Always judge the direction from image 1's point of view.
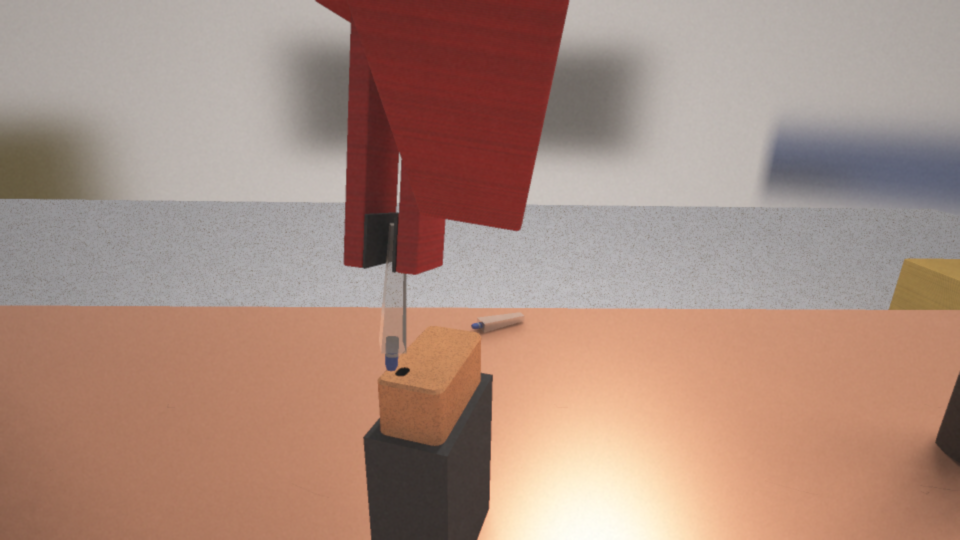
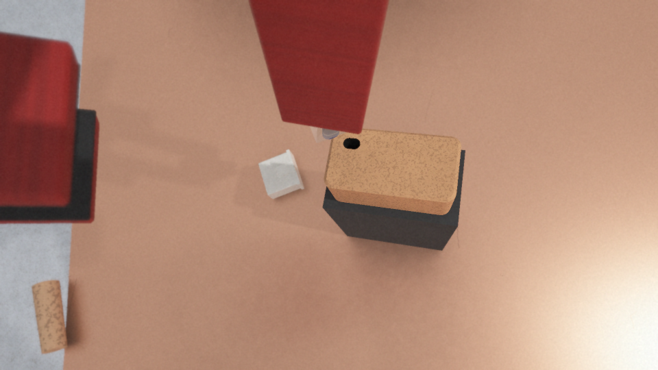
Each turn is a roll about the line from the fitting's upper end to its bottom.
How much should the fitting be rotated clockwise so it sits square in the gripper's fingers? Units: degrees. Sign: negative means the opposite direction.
+31
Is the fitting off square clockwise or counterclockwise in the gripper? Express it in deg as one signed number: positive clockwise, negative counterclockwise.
-31
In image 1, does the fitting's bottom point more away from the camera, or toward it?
away
